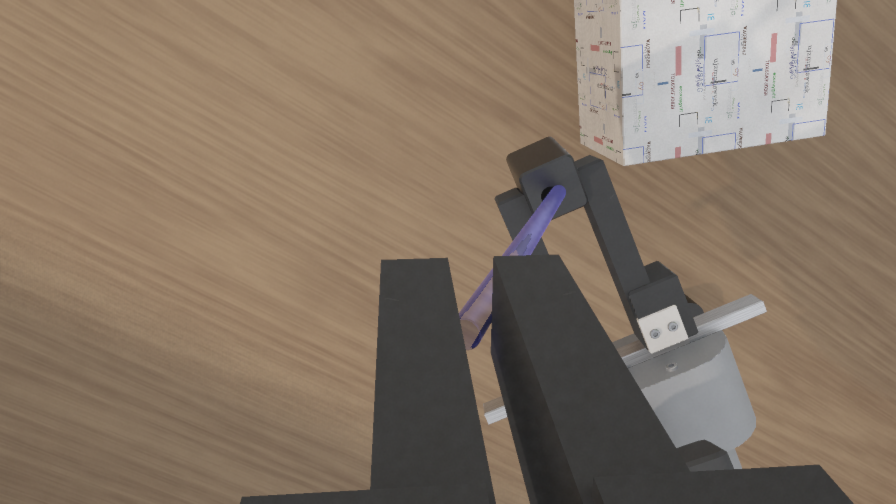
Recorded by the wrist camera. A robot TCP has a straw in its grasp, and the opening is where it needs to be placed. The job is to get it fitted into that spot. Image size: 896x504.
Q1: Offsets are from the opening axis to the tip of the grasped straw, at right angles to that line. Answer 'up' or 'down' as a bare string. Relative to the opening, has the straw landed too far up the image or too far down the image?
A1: up

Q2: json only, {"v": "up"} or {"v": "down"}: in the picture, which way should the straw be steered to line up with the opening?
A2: {"v": "down"}

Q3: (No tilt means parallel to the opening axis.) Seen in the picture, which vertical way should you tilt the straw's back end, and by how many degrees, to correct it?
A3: Down, 8°

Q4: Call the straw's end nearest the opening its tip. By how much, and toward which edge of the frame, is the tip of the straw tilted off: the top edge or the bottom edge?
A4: 8° toward the bottom edge

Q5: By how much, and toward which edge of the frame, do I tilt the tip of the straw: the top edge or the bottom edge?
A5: 8° toward the top edge

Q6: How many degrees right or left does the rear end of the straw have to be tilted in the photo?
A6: 19° right.

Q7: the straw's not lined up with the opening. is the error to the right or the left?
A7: to the right

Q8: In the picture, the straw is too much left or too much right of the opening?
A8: Too much right

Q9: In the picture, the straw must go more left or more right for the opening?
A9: More left
